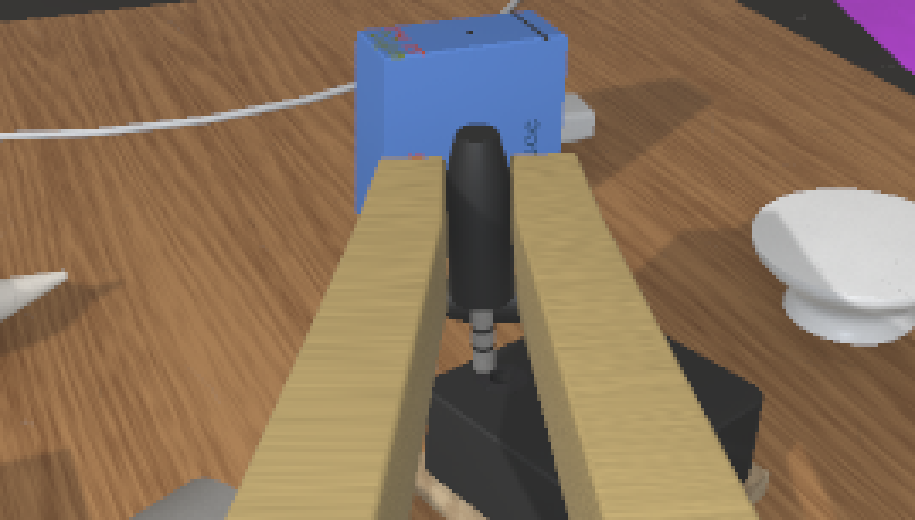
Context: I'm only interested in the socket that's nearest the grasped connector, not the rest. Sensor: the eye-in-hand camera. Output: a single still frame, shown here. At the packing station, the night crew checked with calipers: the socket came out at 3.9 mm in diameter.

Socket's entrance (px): [501, 377]
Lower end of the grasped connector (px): [483, 368]
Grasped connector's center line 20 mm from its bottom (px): [480, 261]
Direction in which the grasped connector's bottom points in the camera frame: [0.02, 0.96, 0.27]
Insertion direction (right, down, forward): [-0.04, 0.96, 0.27]
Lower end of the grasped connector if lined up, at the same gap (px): [502, 367]
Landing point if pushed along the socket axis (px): [483, 379]
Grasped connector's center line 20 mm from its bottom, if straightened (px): [489, 261]
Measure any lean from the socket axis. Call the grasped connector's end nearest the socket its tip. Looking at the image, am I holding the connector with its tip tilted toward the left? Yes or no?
No
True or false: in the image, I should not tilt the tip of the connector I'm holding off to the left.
False
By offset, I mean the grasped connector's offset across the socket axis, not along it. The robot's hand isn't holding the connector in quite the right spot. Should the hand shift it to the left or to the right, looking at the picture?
It should shift it to the right.
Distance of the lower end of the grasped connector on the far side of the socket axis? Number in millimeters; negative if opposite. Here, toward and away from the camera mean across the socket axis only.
-1
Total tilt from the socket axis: 3.7°
